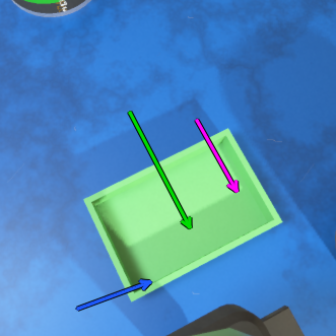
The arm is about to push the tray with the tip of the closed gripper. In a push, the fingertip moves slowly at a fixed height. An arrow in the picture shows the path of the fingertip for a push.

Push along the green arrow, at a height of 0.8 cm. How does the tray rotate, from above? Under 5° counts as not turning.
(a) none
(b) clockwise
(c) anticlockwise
a
